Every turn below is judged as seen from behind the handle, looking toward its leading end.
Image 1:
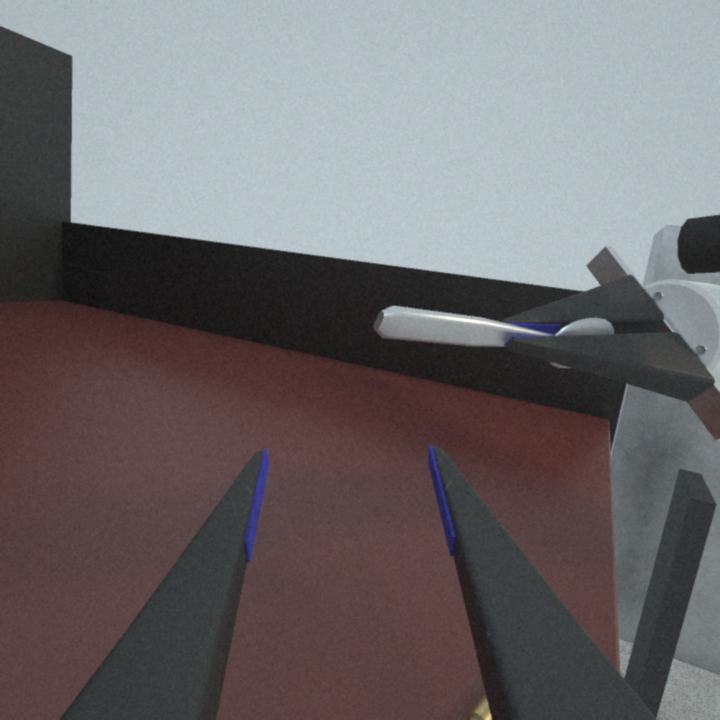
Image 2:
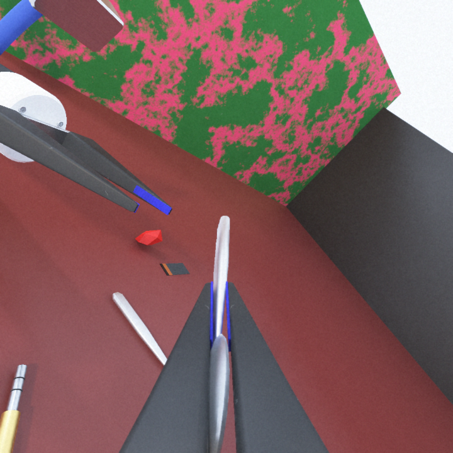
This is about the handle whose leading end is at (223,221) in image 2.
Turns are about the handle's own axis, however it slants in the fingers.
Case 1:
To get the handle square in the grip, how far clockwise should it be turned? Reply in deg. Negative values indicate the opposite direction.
-15
